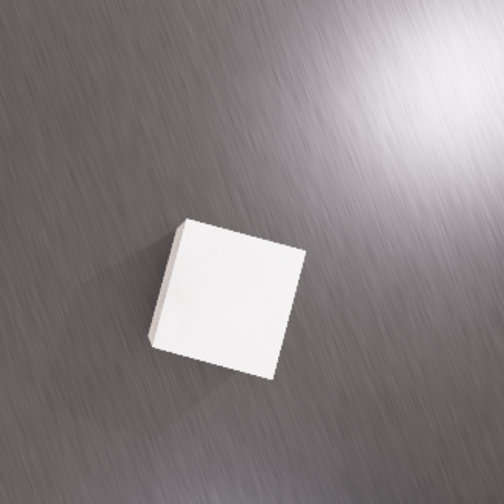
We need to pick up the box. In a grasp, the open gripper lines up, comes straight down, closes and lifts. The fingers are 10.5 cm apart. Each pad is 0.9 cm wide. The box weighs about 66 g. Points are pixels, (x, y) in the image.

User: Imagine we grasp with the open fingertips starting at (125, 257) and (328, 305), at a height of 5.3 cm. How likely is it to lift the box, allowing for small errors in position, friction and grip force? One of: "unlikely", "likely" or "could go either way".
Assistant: likely
